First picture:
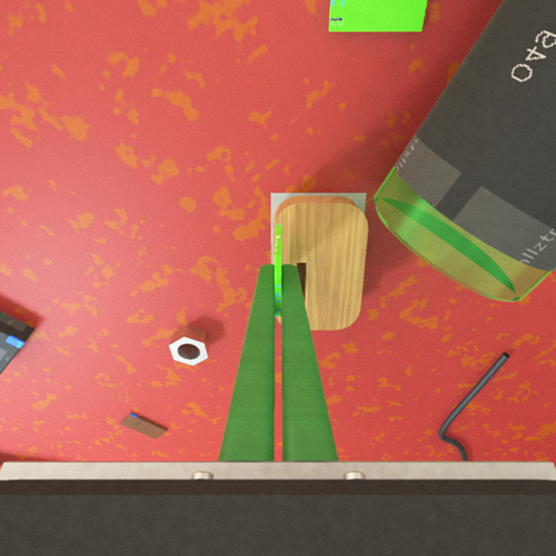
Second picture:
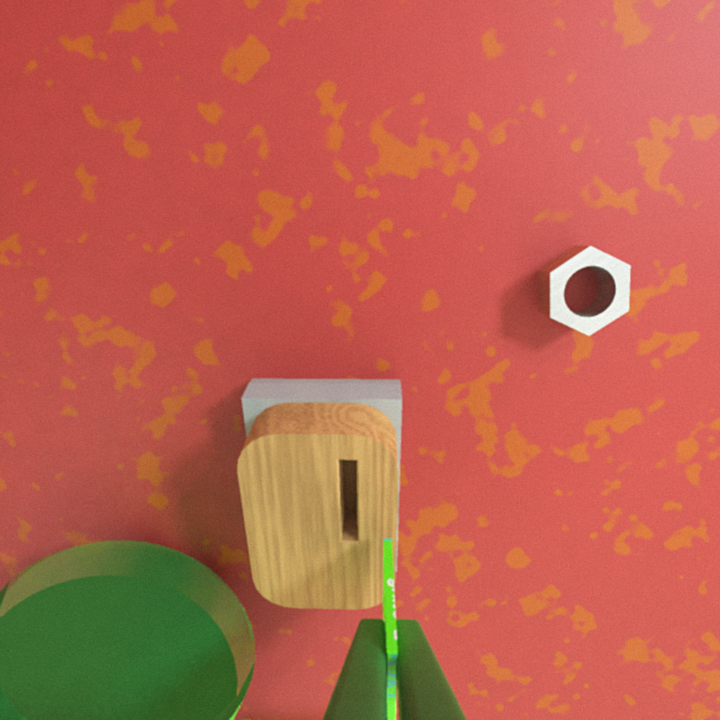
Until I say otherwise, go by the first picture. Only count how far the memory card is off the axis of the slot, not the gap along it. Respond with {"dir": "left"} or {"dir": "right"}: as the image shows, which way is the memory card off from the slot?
{"dir": "left"}
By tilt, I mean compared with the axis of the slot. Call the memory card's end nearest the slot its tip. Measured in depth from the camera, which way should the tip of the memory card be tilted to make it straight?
Away from the camera
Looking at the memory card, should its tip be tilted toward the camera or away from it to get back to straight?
away
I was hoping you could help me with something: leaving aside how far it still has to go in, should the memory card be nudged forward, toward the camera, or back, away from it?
back
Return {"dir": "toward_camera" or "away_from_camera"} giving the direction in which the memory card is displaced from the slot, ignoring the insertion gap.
{"dir": "toward_camera"}
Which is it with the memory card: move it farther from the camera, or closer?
Move it farther from the camera, 20.5 mm.
